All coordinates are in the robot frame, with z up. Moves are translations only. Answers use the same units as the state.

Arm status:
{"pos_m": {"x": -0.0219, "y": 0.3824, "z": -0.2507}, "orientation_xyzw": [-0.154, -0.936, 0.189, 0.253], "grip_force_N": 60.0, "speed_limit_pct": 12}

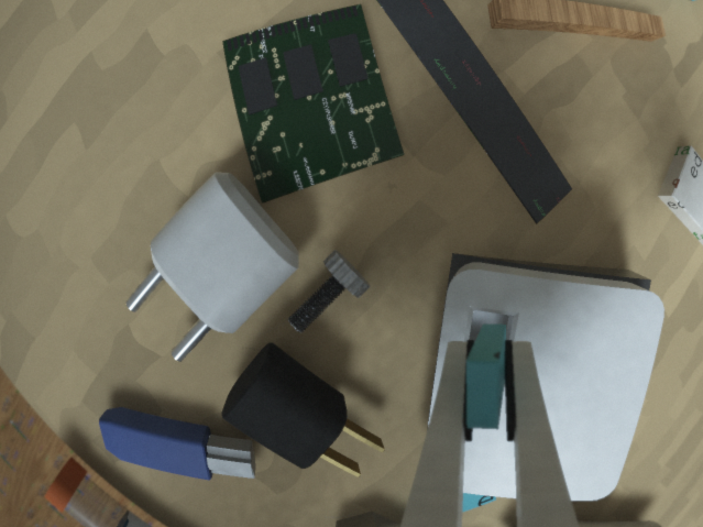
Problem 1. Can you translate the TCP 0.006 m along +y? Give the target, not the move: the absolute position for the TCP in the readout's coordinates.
{"x": -0.0219, "y": 0.3884, "z": -0.2507}
